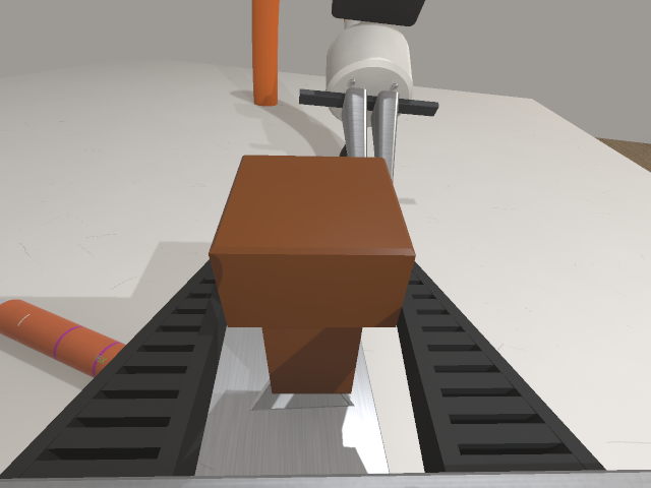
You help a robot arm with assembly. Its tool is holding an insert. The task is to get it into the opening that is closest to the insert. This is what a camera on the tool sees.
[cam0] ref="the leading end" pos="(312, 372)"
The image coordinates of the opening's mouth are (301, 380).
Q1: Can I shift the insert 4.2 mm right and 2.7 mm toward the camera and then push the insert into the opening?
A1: Not yet. That move goes the wrong way. Swing the insert's back end 2° right and 7° away from the camera, pivoting on its leading end. Roll it 3° counterclockwise, as seen from its back end. Shift the insert 4.2 mm left and 2.7 mm toward the camera. Then slide it straight in.
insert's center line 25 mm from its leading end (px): (312, 337)
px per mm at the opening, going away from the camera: 2.2
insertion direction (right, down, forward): [-0.07, 0.82, 0.56]
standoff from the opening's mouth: 1.8 mm
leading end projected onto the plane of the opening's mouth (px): (311, 375)
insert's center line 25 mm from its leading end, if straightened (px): (315, 331)
